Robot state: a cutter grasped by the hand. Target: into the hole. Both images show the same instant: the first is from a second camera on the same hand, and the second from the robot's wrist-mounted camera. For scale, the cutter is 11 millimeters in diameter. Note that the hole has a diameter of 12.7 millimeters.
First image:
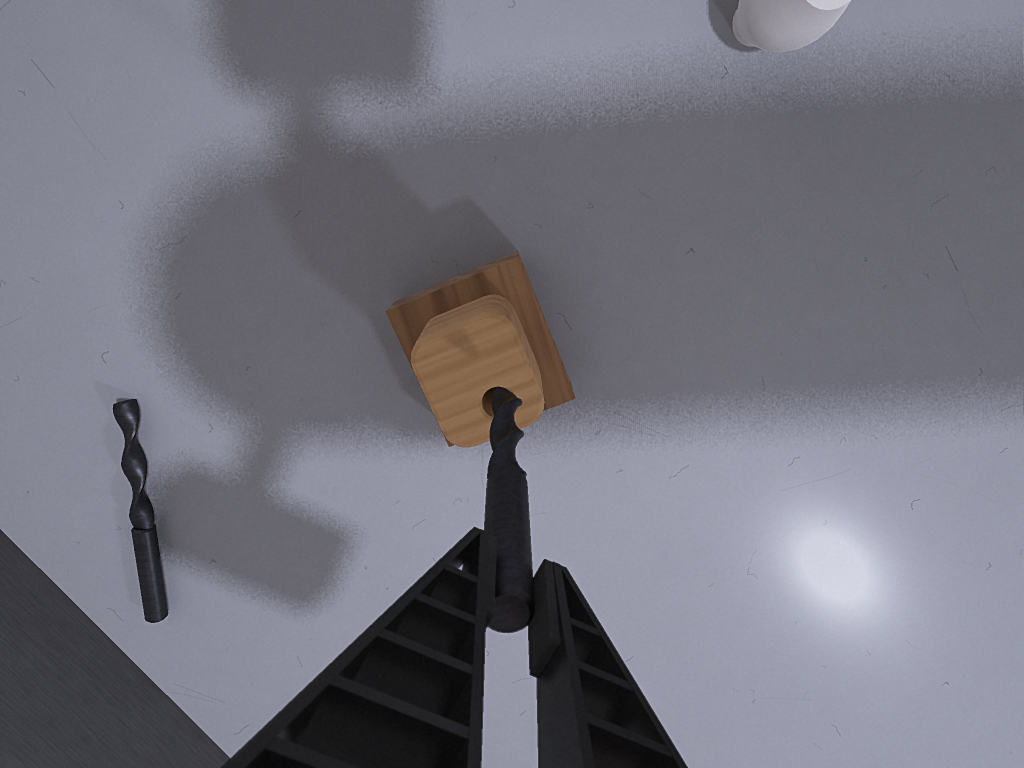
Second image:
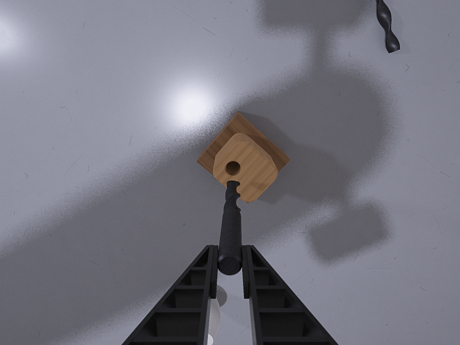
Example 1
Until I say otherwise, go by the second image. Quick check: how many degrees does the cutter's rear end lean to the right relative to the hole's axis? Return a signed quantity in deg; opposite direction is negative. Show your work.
Leading end at [233, 183]
50 mm back along its center line: [232, 206]
If it were straight, that would be at [234, 209]
The difference has a component of 1.9 px to the left
At about 1.55 px/mm, that's 1.9 / 1.55 = 1.2 mm
Its rear end leans asin(1.2 / 50) = 1° that way, so its leading end points to the right
Answer: -1
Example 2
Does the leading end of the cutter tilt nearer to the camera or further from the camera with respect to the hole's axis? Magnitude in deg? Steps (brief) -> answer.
If it were straight, the cutter would be seen about 19° from end-on
It's seen about 17° from end-on
Its rear end leans 19 - 17 = 2° nearer to the camera, so its leading end points further from the camera
Answer: 2 degrees further
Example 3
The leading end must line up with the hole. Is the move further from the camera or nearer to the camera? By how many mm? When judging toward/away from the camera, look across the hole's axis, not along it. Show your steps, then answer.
The second image: leading end at [233, 183], hole at [233, 168]
The first image: leading end at [507, 397], hole at [498, 403]
Let g be the gap along the axis, d the offset away from the second image's camera, and s the offset to the right in the second image
s ≈ -0.2 mm
In the second image it looks 11.7 mm out along the axis: 0.28 g + 0.96 d = 11.7
In the first image it looks -2.4 mm out along the axis: 0.32 g - 0.88 d - 0.34 s = -2.4
Solving: g = 14.3 mm, d = 8.0 mm
Answer: 8.0 mm nearer
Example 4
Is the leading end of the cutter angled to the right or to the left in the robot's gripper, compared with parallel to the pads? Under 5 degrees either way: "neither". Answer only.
neither
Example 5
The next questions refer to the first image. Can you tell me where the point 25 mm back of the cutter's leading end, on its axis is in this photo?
[507, 424]
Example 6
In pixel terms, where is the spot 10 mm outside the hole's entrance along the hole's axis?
[497, 412]
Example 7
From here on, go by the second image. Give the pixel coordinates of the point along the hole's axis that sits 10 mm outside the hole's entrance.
[233, 172]
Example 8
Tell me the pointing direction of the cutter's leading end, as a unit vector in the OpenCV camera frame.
[0.03, -0.26, 0.96]
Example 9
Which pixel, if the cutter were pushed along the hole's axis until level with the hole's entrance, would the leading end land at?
[233, 177]
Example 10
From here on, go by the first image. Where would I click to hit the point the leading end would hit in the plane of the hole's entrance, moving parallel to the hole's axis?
[507, 385]
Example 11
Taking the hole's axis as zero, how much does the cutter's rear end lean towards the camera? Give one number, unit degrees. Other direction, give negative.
-2
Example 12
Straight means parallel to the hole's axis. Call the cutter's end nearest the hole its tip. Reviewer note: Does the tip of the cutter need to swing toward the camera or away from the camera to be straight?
The tip needs to swing 2° away from the camera.
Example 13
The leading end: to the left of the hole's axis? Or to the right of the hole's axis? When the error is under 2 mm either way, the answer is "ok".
right
